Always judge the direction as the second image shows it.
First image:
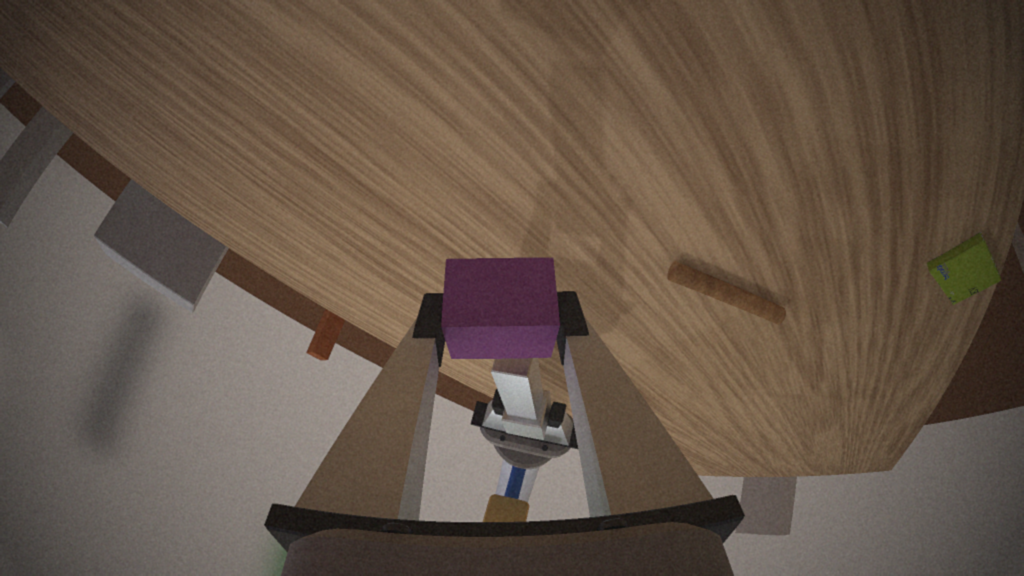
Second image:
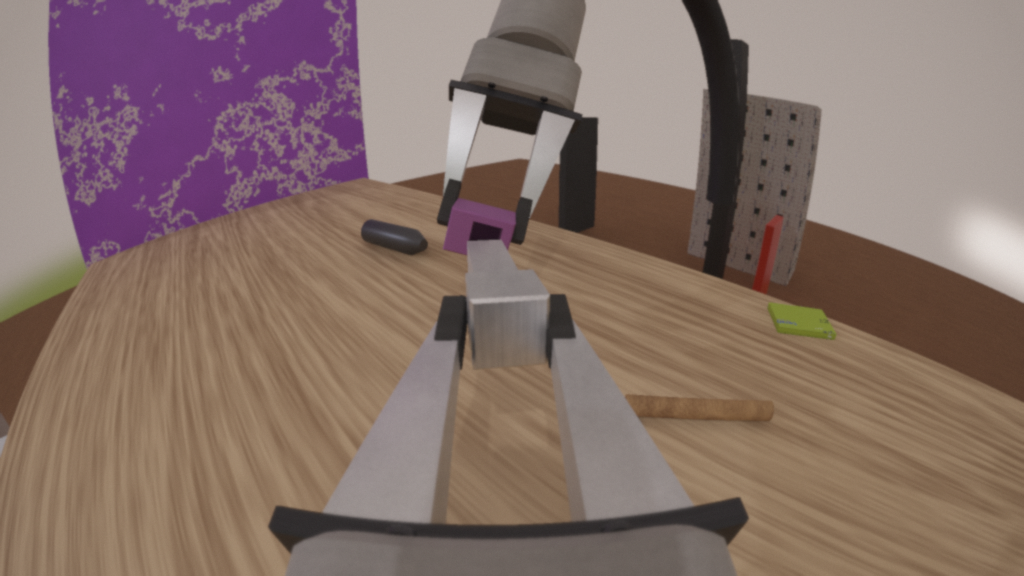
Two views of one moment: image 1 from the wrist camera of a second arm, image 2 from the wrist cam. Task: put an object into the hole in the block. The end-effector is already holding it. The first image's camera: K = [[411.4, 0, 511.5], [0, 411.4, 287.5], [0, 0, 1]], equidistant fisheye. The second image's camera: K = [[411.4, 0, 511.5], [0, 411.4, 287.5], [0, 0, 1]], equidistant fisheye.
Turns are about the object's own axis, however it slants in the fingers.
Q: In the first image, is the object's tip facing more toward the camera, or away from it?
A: Toward
